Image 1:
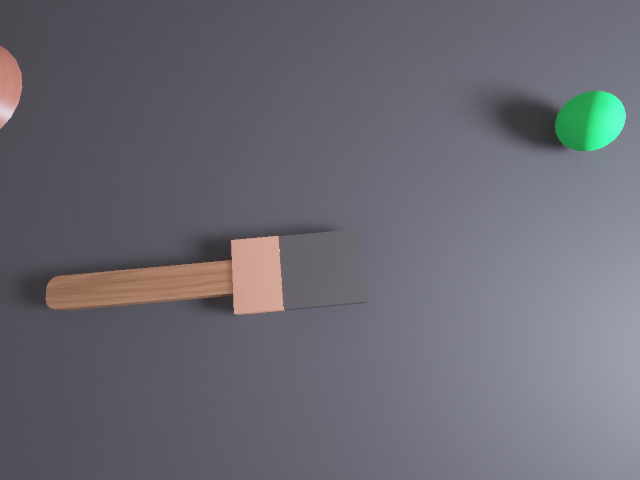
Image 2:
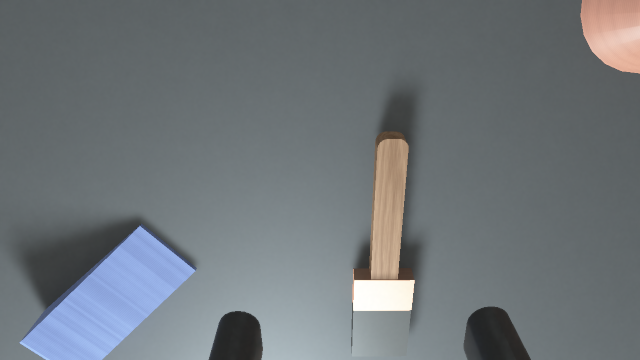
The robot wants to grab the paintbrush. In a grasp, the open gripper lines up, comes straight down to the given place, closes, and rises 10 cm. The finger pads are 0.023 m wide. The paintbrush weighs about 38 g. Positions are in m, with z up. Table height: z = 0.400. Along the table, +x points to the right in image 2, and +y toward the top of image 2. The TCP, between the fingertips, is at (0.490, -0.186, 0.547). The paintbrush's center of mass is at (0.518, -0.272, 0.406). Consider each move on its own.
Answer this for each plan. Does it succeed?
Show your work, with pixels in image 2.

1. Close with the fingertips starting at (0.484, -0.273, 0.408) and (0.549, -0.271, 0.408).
Open fingertips: (332, 276) and (429, 274)
Their height above the table: 0.008 m
Way in: clear.
The fingers overlap it by 0.005 m from their tips.
Width at the pads: 0.039 m
Once gripped, the pads press on it head-on.
Weight: about 38 g
Center of mass: (383, 273), 0.001 m horizontally from the middle of where it's gripped
The pads can hold that.
Answer: Yes

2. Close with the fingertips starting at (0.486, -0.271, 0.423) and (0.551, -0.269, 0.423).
Open fingertips: (336, 288) and (437, 286)
Their height above the table: 0.023 m
Way in: clear.
Between the pads: nothing. They close 0.010 m short of it.
Answer: No

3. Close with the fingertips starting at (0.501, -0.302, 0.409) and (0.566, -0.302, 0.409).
Open fingertips: (357, 310) and (449, 310)
Their height above the table: 0.009 m
Way in: a finger hits the paintbrush at (353, 309).
Answer: No
